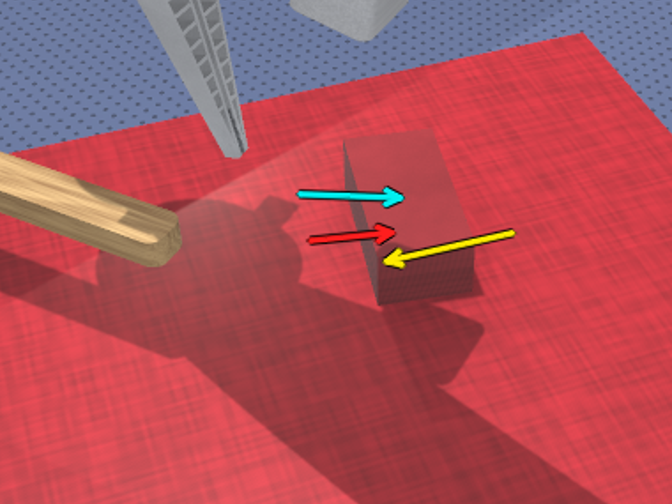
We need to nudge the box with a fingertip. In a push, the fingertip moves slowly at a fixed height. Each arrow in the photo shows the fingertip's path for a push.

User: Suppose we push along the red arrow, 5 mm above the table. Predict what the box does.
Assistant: It slides along with almost no turn.
